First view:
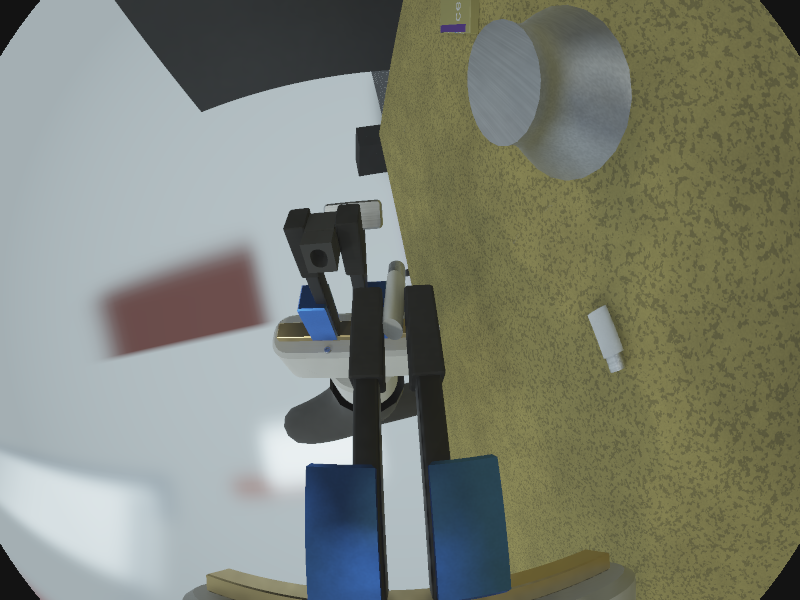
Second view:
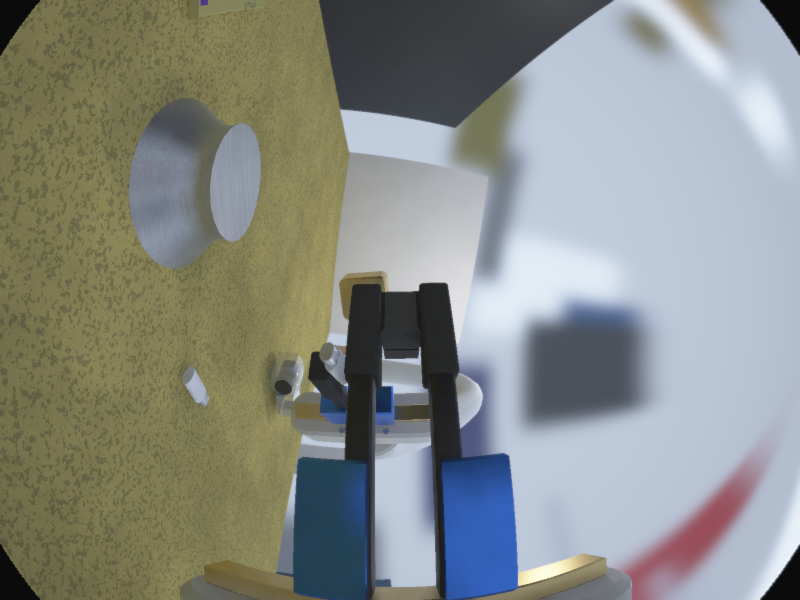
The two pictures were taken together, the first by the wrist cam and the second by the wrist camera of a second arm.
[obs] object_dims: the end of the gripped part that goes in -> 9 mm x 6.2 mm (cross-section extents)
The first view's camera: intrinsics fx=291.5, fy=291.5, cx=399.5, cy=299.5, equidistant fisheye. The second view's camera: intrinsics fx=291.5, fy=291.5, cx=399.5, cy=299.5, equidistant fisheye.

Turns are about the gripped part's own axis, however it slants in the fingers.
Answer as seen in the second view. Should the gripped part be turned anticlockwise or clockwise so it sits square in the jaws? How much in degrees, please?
anticlockwise, 7.7°

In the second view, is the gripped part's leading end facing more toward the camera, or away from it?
toward

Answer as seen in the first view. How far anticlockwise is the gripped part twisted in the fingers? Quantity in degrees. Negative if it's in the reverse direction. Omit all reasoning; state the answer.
+7.7

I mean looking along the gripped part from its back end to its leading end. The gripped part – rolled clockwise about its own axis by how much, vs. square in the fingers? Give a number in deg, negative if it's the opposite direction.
-7.7

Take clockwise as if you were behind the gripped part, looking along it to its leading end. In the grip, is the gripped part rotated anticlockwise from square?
yes
